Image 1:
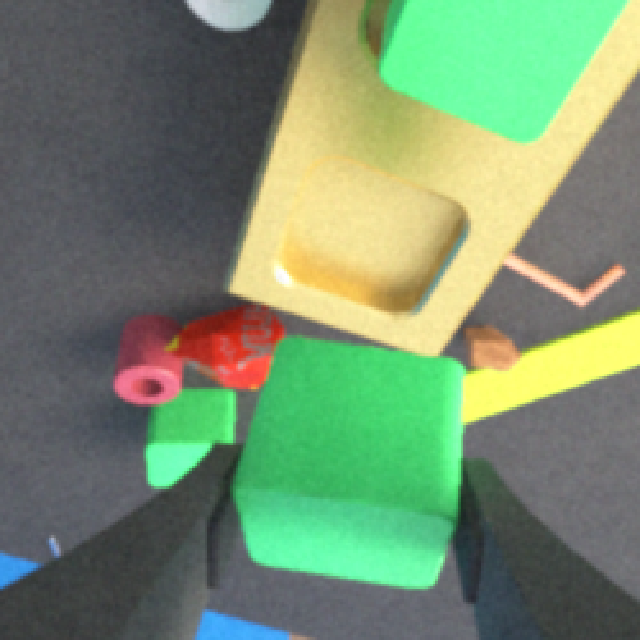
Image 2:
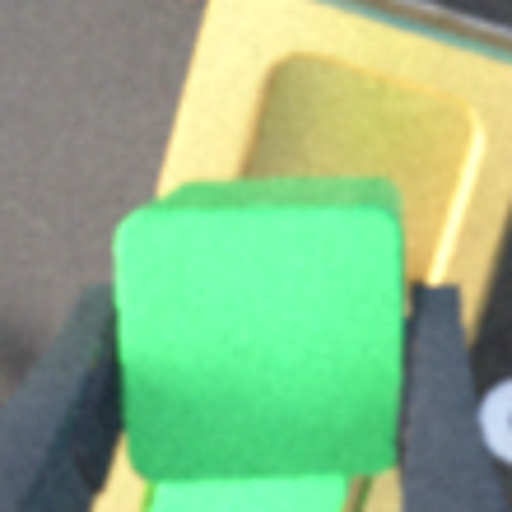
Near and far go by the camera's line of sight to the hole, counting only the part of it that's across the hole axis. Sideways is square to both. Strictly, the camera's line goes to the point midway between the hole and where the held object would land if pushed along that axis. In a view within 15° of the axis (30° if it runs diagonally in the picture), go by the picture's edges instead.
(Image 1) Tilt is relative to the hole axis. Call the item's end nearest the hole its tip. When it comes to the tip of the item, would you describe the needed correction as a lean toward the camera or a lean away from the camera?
Away
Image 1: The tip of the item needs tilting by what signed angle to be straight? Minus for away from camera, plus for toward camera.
-6°
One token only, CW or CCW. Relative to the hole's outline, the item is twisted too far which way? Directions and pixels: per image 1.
CCW
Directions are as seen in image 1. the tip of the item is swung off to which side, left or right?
right
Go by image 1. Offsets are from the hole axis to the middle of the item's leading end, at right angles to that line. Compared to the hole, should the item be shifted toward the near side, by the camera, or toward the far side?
Toward the far side, 3.4 mm.
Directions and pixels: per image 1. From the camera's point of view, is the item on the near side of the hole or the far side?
The near side.
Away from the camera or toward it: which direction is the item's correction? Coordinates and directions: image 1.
Away from the camera.
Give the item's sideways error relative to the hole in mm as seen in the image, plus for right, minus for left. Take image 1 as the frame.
+2.9 mm
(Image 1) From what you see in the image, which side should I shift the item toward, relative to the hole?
The left
